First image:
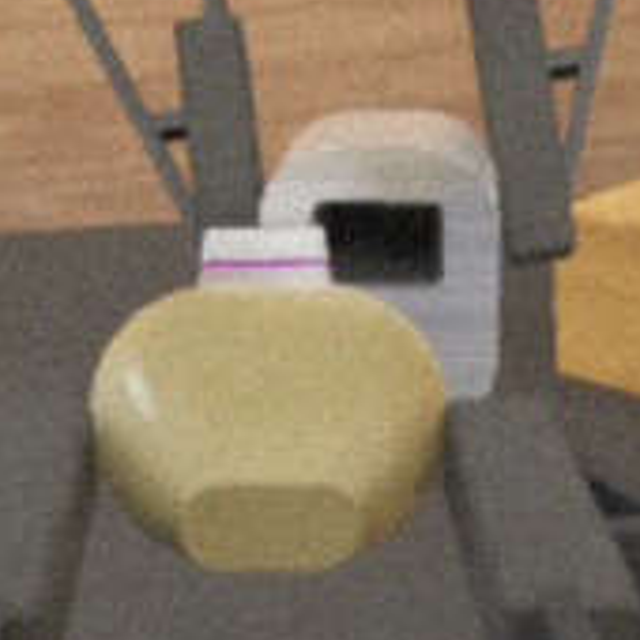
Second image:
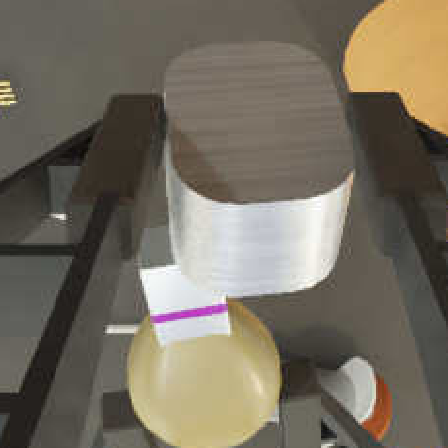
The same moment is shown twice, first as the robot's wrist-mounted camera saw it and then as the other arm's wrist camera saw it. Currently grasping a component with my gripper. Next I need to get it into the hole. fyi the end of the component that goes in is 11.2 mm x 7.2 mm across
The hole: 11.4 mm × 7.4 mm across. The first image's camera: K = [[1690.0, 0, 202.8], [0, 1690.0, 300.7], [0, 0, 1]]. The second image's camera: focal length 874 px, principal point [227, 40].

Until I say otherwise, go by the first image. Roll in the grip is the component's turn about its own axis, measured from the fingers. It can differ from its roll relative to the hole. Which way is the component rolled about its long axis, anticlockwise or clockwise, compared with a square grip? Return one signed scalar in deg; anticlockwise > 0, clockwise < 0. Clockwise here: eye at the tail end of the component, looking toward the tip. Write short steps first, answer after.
Across its tip, its midline runs from [209, 265] to [321, 263]
Square in the fingers, that would run from [209, 265] to [321, 263]
So it's rolled about 0°
Answer: 0
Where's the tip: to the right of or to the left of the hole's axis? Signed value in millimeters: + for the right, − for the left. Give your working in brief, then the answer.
Tip at [265, 264], hole at [377, 244]
Gap along the axis ≈ 2.3 mm
Pushed straight in, it lands at [267, 258]
Its miss has a component of 99.7 px to the left
Scale that way ≈ 10.43 px/mm
Offset = 99.7 / 10.43 = 9.6 mm
Answer: -9.6
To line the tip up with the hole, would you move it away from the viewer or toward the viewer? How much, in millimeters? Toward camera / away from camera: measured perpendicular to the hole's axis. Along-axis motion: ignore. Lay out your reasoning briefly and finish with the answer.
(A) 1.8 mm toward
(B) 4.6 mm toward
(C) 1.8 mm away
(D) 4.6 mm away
The first image: tip at [265, 264], hole at [377, 244]
The second image: tip at [176, 243], hole at [253, 235]
Let g be the gap along the axis, d the offset away from the first image's camera, and s the offset to the right in the first image
s ≈ -9.6 mm
In the first image it looks 4.0 mm out along the axis: 0.26 g + 0.96 d + 0.11 s = 4.0
In the second image it looks 2.1 mm out along the axis: 0.6 g - 0.69 d - 0.41 s = 2.1
Solving: g = 2.3 mm, d = 4.6 mm
Answer: B
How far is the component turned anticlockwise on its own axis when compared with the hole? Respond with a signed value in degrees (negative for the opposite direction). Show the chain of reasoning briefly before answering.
Across its tip, its midline runs from [209, 265] to [321, 263]
Matched to the hole, that would run from [209, 265] to [321, 263]
So it's rolled about 0°
Answer: 0
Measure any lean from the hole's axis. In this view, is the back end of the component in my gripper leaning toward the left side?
No
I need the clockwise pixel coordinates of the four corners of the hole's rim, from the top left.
[317, 205], [438, 206], [437, 282], [318, 280]
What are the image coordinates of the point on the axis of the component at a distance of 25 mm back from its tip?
[266, 347]
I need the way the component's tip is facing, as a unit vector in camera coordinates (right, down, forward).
[0.03, -0.29, 0.96]
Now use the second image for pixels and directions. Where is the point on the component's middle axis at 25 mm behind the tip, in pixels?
[196, 335]
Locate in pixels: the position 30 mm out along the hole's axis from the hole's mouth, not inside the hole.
[243, 349]
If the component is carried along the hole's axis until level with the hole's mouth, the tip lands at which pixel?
[176, 233]
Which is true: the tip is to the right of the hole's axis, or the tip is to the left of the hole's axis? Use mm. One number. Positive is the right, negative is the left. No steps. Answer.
-10.6
